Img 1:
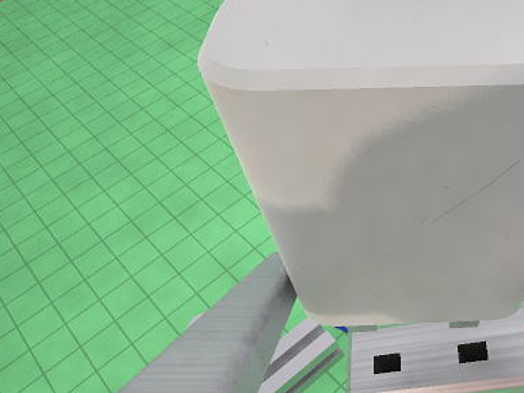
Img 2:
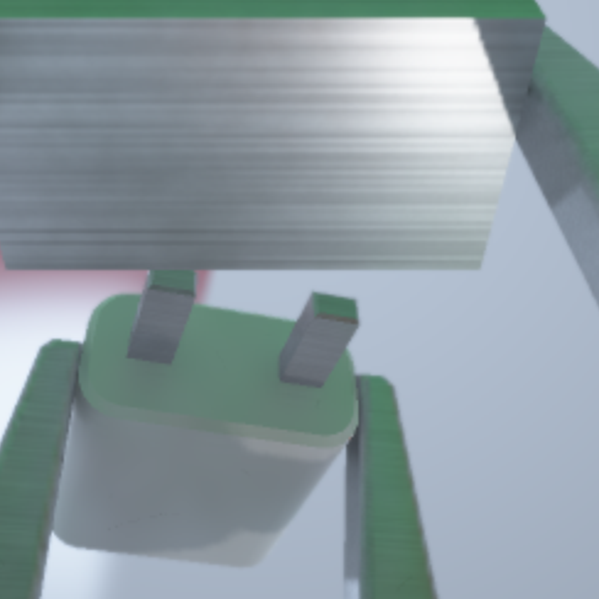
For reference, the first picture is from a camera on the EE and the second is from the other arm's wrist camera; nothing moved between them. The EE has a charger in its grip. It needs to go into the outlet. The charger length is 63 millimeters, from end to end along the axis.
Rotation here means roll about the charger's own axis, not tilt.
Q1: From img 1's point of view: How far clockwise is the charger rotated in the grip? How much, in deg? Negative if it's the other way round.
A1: -2.7
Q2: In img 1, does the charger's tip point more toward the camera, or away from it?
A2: away
